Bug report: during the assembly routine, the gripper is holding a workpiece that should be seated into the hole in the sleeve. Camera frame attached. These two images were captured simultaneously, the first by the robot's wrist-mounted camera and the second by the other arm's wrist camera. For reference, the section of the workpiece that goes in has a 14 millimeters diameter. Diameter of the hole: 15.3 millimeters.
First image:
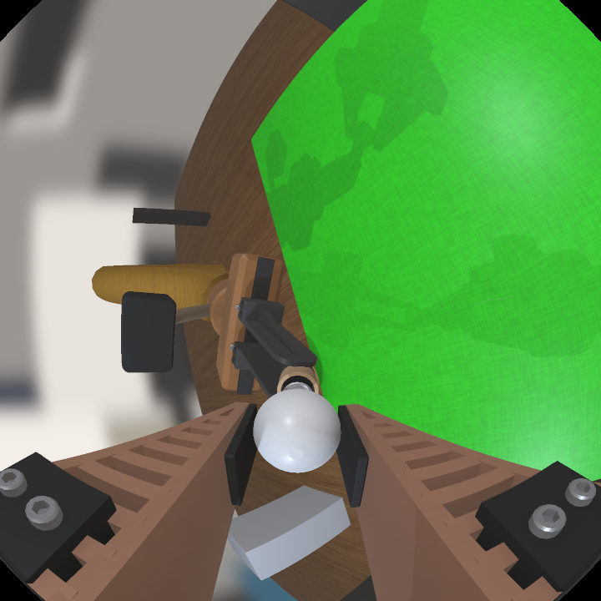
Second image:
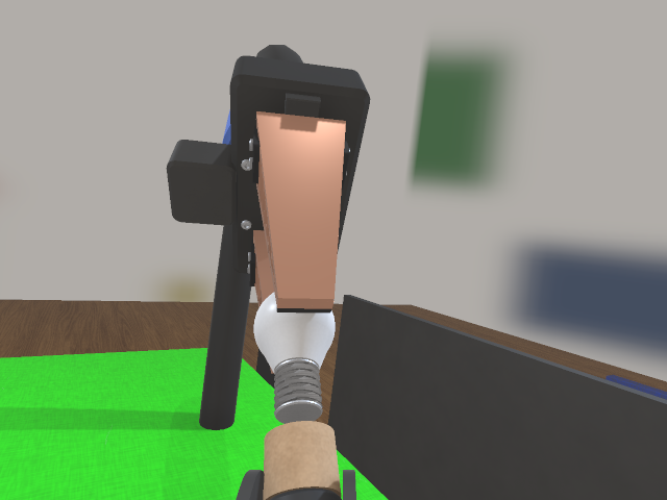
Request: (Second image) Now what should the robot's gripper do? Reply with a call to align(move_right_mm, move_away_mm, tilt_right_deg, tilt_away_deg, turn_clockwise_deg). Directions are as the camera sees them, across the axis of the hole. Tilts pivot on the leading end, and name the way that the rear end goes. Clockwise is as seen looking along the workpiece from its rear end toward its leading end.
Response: align(0.0, 0.0, 0, 0, 0)
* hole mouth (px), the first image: (297, 391)
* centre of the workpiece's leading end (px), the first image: (297, 396)
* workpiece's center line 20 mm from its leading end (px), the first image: (297, 416)
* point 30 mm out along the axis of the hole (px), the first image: (297, 421)
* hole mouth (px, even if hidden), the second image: (299, 437)
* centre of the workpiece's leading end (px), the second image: (298, 414)
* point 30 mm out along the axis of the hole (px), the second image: (295, 343)
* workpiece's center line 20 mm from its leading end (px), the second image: (296, 353)
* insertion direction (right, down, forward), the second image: [0.11, 0.66, -0.74]
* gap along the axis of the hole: 6 mm
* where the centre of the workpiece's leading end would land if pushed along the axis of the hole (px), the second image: (299, 437)
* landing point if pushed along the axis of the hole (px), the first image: (297, 391)
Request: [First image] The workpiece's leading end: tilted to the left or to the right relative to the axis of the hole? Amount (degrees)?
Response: 0 degrees
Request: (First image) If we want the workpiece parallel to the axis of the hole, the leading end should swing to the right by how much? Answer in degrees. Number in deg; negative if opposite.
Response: 0
